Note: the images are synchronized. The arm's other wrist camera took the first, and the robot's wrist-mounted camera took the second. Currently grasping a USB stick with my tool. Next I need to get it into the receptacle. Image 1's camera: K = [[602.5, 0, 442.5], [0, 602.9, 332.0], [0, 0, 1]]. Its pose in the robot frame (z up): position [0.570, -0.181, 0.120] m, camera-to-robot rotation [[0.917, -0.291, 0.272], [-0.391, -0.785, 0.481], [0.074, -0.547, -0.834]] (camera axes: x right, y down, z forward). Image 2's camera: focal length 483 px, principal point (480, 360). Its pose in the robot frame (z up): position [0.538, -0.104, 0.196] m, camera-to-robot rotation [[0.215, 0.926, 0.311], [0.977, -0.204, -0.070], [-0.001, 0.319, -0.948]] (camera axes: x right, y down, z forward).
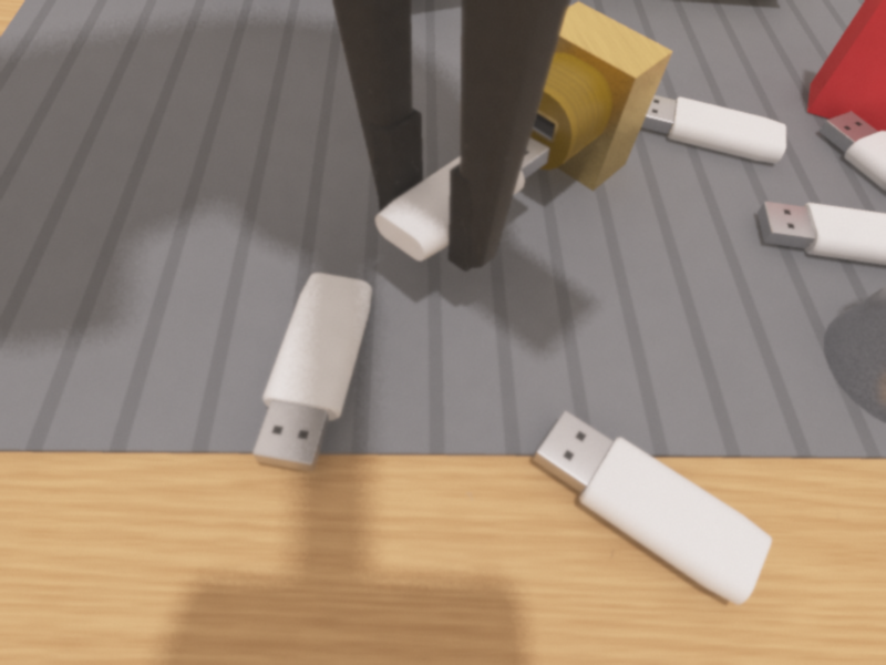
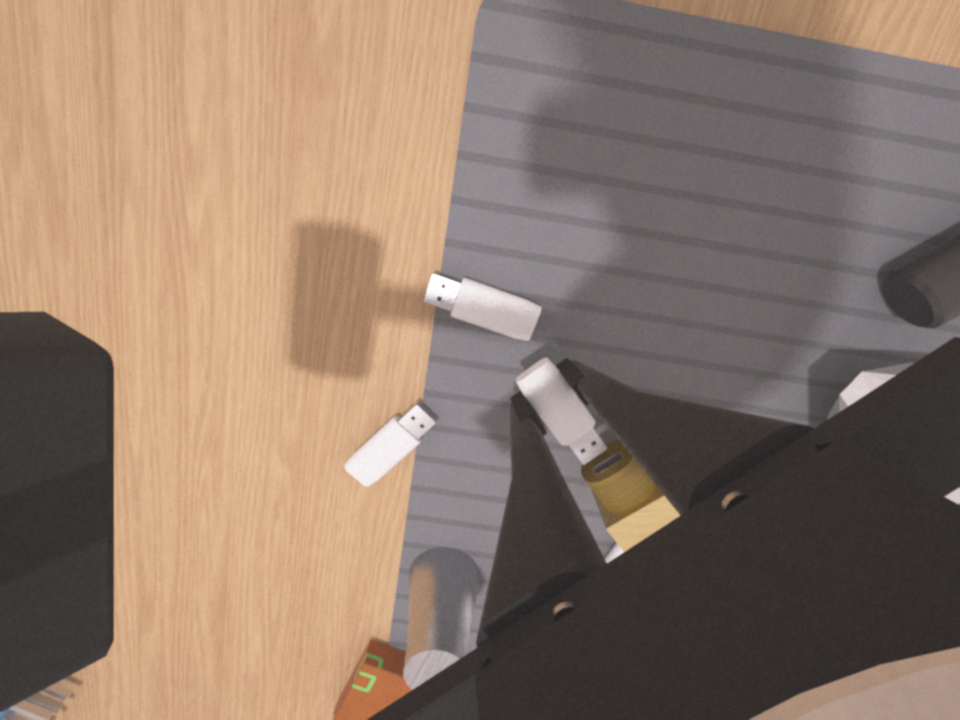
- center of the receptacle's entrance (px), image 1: (534, 120)
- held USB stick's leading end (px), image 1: (529, 145)
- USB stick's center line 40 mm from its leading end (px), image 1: (417, 224)
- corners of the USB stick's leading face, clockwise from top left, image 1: (511, 127), (549, 147), (547, 162), (510, 142)
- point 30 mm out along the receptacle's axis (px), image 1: (453, 175)
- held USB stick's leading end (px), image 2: (594, 454)
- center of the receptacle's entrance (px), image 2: (607, 463)
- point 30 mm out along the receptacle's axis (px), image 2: (566, 408)
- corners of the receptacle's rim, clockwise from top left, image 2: (592, 468), (618, 452), (622, 458), (595, 474)
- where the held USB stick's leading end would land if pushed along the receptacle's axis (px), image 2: (599, 461)
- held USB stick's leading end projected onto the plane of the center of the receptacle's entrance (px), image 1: (539, 137)
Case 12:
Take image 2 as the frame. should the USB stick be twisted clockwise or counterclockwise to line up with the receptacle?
clockwise
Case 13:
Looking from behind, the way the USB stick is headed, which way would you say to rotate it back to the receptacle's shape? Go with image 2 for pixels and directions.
Clockwise.
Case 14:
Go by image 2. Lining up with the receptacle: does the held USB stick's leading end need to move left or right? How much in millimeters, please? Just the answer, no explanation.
right, 2 mm
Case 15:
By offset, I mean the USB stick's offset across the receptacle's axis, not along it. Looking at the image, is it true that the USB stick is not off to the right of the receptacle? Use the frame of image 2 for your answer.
Yes
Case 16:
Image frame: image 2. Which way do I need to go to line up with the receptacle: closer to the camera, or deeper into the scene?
Closer to the camera.
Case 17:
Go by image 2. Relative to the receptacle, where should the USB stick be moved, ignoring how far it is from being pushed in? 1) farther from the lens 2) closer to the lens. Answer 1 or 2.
2
